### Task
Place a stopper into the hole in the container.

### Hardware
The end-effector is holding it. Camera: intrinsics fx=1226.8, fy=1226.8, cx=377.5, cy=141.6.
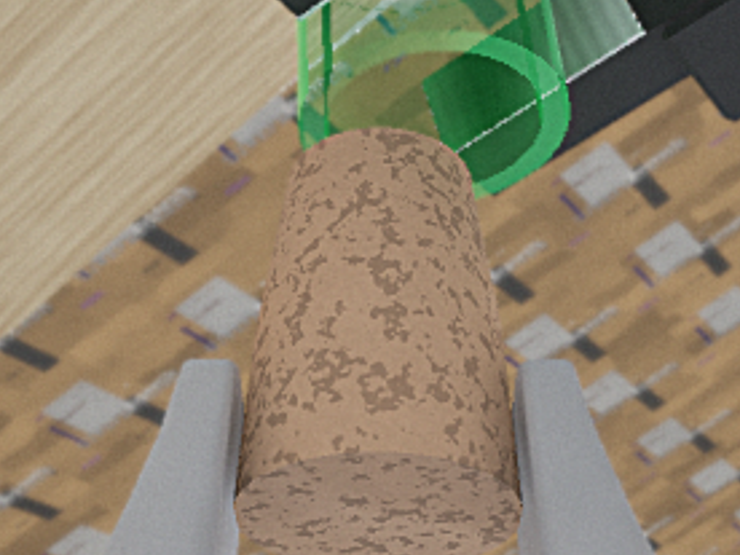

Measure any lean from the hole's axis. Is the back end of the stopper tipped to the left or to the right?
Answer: left
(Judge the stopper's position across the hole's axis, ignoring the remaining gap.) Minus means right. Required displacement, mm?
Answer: -6.9 mm
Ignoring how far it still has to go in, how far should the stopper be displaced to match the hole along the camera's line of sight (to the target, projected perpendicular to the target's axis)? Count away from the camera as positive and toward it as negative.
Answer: +0.9 mm
